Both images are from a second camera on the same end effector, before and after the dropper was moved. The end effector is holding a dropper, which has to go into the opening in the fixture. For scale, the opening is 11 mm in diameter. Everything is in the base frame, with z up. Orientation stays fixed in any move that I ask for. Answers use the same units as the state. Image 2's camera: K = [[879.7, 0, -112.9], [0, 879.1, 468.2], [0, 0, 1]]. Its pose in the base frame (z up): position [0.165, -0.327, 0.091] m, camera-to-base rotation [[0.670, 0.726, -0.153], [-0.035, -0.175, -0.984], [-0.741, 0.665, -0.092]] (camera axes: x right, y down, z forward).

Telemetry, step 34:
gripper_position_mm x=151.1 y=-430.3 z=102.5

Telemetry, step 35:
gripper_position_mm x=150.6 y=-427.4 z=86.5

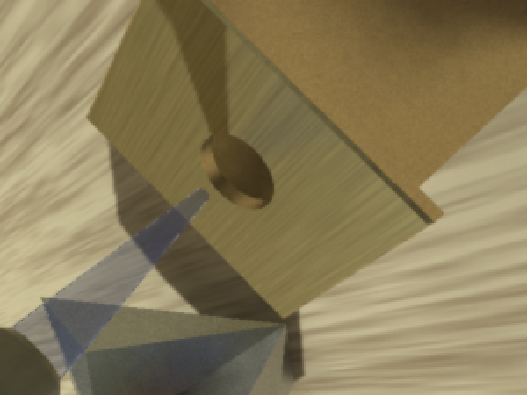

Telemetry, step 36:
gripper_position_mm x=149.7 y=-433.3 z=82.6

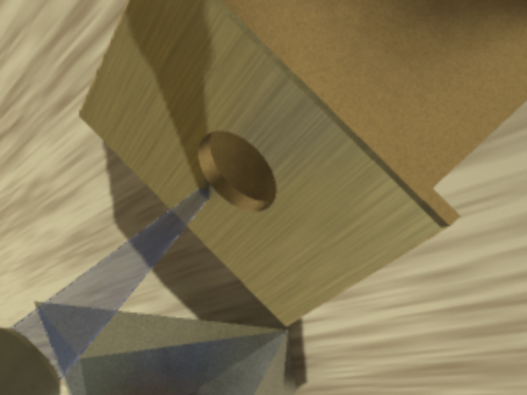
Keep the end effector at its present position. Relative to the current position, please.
x=0.0 y=0.0 z=0.0
